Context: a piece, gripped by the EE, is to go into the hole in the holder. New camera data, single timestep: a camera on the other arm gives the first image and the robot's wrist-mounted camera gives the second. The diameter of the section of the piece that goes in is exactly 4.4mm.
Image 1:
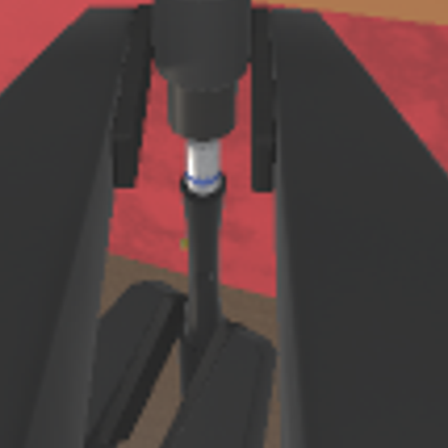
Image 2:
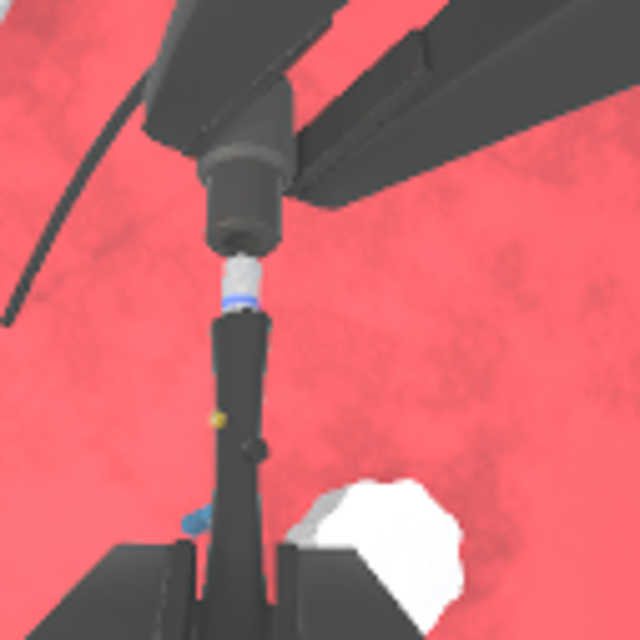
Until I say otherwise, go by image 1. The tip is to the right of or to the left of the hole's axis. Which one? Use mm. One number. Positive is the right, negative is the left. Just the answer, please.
0.0
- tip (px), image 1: (202, 139)
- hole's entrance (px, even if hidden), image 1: (202, 122)
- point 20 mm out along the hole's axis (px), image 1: (203, 227)
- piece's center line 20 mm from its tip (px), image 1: (203, 241)
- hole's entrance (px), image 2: (242, 242)
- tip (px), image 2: (242, 264)
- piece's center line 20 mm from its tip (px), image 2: (238, 421)
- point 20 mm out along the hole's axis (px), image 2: (238, 395)
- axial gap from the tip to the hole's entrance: 3.1 mm
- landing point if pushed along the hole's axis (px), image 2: (242, 242)
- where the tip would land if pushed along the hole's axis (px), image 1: (202, 122)
